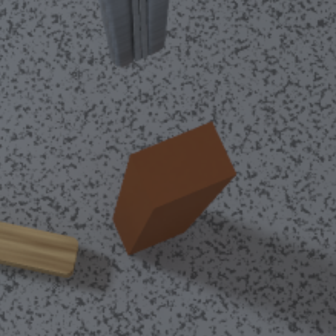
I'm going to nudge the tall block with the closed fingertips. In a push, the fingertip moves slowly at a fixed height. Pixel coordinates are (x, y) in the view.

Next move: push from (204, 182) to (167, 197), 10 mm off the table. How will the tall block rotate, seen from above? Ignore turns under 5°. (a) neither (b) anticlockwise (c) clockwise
b

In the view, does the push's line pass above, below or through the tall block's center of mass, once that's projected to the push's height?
Above it

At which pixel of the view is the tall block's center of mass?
(162, 201)

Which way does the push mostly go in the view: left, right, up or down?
left
